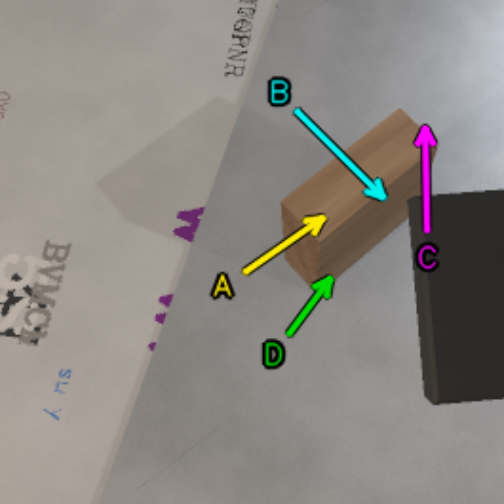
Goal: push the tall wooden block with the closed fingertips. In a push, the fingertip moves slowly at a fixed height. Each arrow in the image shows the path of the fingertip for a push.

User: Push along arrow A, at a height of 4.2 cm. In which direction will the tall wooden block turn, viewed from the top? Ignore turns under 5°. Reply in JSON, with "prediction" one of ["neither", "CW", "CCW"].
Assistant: {"prediction": "neither"}

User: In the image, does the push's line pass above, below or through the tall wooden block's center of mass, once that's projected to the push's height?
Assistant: Through it

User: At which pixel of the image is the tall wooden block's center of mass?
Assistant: (356, 205)

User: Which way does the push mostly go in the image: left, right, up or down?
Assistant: right

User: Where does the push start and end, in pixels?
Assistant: From (245, 271) to (322, 218)
